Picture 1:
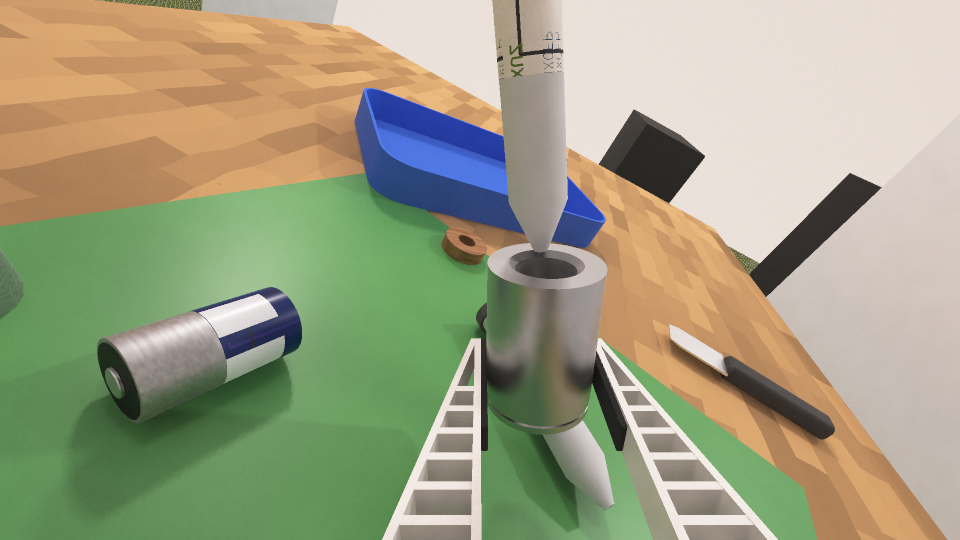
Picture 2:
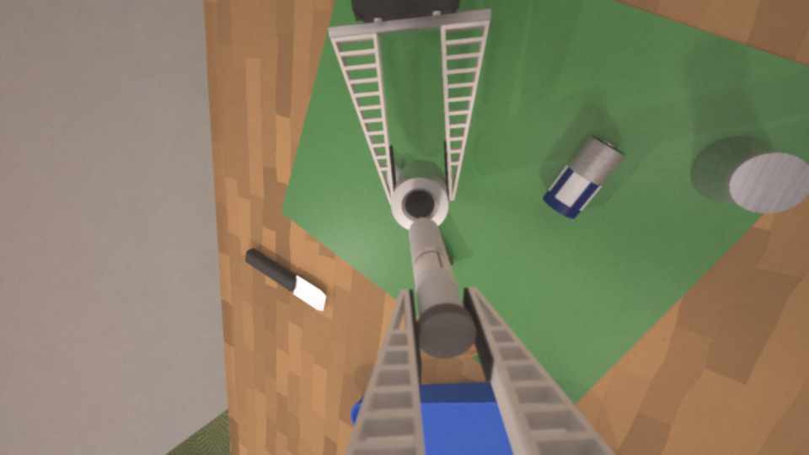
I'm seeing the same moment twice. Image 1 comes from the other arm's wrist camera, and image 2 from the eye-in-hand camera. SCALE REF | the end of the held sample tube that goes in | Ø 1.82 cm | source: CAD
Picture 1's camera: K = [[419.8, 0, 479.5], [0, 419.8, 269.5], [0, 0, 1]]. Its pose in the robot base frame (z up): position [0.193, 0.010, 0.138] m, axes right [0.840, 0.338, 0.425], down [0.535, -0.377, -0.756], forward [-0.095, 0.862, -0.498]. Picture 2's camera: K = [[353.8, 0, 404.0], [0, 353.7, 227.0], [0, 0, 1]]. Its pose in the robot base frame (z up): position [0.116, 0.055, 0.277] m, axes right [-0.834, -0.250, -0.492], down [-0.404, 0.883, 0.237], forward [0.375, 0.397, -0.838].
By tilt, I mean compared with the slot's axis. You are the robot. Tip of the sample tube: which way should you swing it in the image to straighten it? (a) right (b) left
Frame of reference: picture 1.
b
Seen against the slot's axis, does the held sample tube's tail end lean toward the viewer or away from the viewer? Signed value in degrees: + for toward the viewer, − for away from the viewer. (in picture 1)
-1
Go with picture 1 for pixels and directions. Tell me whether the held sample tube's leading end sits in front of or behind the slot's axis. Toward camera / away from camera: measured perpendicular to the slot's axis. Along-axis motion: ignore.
Behind
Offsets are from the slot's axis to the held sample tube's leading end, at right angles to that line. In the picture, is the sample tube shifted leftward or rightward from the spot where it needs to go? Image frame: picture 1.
It's shifted leftward.
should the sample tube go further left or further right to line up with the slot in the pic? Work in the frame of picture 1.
further right
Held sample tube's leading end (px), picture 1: (540, 249)
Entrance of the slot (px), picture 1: (546, 263)
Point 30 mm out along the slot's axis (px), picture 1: (553, 162)
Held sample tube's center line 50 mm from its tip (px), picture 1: (531, 82)
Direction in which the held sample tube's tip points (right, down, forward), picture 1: [0.10, 0.93, 0.36]
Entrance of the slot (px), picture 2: (419, 205)
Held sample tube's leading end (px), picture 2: (421, 220)
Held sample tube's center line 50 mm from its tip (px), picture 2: (430, 260)
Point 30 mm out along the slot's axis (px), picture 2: (418, 224)
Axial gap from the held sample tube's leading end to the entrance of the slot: 0 mm
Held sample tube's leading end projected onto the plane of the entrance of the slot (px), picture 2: (421, 220)
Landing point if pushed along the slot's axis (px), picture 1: (540, 251)
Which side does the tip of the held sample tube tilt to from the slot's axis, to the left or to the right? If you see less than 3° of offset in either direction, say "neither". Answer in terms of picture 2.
Left
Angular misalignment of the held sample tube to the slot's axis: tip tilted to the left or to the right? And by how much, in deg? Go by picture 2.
Left, 7°
